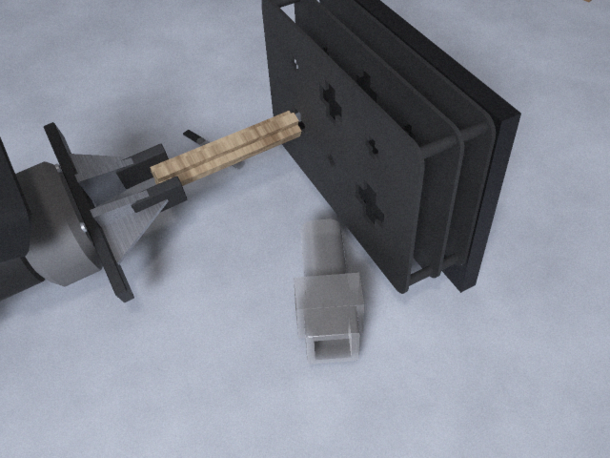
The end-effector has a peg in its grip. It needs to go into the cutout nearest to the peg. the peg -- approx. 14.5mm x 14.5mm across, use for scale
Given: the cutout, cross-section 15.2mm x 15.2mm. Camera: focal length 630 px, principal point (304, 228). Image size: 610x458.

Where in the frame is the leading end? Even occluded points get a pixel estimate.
(294, 123)
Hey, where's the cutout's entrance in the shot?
(298, 121)
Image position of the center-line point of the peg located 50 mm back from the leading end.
(214, 156)
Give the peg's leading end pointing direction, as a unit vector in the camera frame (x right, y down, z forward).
[0.86, -0.41, 0.30]
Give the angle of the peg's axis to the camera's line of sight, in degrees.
69°
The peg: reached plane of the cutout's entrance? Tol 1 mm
Yes
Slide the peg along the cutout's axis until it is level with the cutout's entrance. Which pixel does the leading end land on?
(295, 123)
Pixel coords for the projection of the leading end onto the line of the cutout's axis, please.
(297, 121)
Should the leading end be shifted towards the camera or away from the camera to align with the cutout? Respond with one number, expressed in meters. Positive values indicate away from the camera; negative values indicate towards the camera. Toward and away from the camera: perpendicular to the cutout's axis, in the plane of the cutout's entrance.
-0.0060
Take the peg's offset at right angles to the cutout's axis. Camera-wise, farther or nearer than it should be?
Farther
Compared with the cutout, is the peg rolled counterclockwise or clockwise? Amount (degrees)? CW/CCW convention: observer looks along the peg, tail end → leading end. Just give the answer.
Clockwise, 21°
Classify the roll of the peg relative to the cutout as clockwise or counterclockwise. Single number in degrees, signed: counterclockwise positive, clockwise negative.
-21
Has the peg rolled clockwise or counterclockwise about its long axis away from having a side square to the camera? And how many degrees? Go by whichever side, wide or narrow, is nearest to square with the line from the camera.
Counterclockwise, 26°
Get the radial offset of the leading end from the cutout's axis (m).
0.0060 m
